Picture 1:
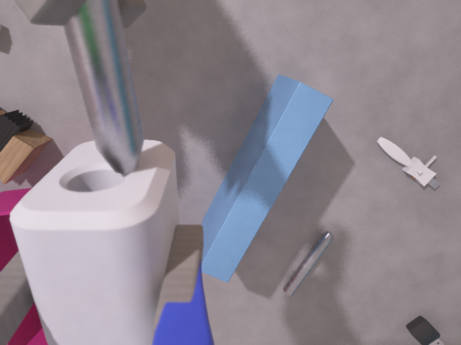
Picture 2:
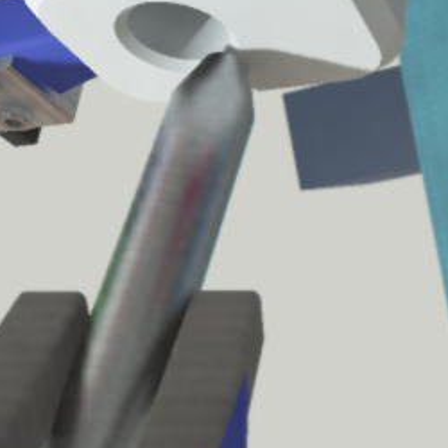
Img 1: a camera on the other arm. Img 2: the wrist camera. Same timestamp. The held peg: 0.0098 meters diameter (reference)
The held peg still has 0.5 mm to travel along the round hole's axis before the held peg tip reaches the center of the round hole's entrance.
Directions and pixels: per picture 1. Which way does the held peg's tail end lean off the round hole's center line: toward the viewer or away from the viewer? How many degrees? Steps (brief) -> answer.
If it were straight, the held peg would be seen about 67° from end-on
It's seen about 61° from end-on
Its tail end leans 67 - 61 = 6° toward the viewer, so its leading end points away from the viewer
Answer: Toward, 6°

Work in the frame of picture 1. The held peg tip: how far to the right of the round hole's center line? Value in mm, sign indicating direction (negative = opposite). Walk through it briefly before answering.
Leading end at (125, 166), round hole at (95, 176)
Gap along the axis ≈ 0.5 mm
Pushed straight in, it lands at (126, 168)
Its miss has a component of 31.4 px to the right
Scale that way ≈ 4.91 px/mm
Offset = 31.4 / 4.91 = 6.4 mm
Answer: 6.4

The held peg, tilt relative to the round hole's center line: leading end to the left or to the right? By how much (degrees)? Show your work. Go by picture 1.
Leading end at (125, 166)
30 mm back along its center line: (91, 19)
If it were straight, that would be at (106, 16)
The difference has a component of 15.1 px to the left
At about 5.9 px/mm, that's 15.1 / 5.9 = 2.6 mm
Its tail end leans asin(2.6 / 30) = 5° that way, so its leading end points to the right
Answer: Right, 5°

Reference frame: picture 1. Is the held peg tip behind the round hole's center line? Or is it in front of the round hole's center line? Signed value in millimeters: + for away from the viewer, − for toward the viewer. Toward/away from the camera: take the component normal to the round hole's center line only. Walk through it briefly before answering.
Picture 1: leading end at (125, 166), round hole at (95, 176)
Picture 2: leading end at (227, 66), round hole at (177, 39)
Let g be the gap along the axis, d the offset away from picture 1's camera, and s the offset to the right in picture 1
s ≈ 6.4 mm
In picture 1 it looks 1.0 mm out along the axis: 0.91 g + 0.41 d - 0.02 s = 1.0
In picture 2 it looks 1.6 mm out along the axis: 0.84 g - 0.45 d + 0.3 s = 1.6
Solving: g = 0.5 mm, d = 1.6 mm
Answer: 1.6
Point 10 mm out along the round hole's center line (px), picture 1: (87, 130)
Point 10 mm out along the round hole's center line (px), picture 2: (160, 115)
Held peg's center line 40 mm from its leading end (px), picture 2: (113, 400)
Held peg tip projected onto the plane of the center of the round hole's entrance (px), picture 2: (228, 62)
